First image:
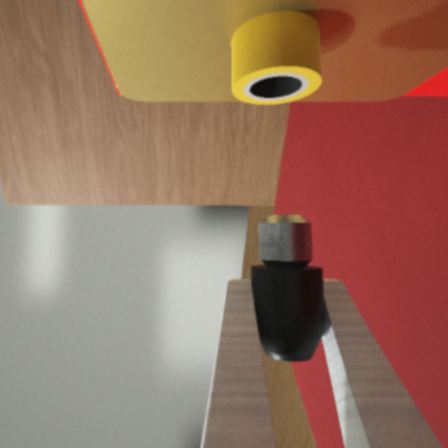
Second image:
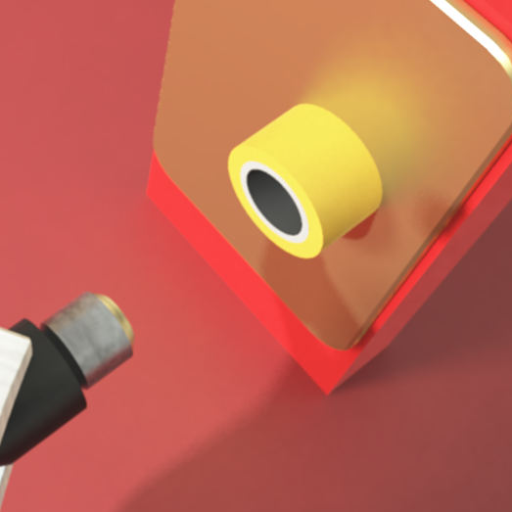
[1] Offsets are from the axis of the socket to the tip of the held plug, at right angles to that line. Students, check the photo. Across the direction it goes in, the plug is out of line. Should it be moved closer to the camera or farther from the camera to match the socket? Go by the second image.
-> Closer
